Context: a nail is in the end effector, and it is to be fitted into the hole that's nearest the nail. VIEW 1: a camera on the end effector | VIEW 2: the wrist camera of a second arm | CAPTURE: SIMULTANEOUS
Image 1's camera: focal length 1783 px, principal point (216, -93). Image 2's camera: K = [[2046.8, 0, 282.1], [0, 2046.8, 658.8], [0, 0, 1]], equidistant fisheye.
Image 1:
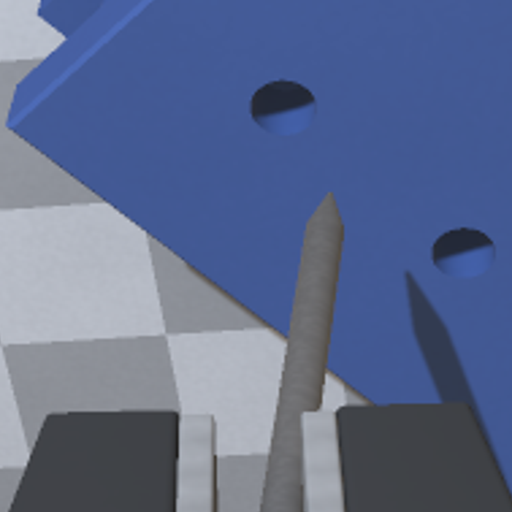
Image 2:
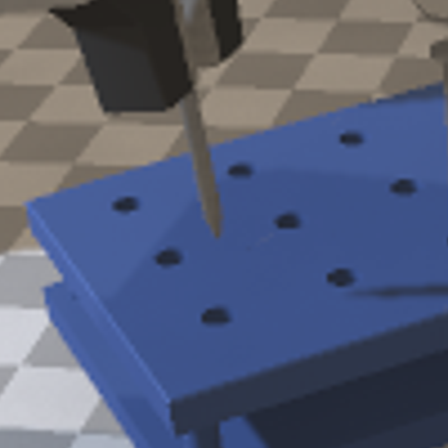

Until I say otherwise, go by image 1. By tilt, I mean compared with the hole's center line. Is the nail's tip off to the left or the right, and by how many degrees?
The right, 5°
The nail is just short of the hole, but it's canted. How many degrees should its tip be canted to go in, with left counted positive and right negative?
+5°
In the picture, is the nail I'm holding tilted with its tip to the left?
No
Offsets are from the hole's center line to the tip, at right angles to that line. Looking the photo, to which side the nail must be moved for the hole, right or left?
Left
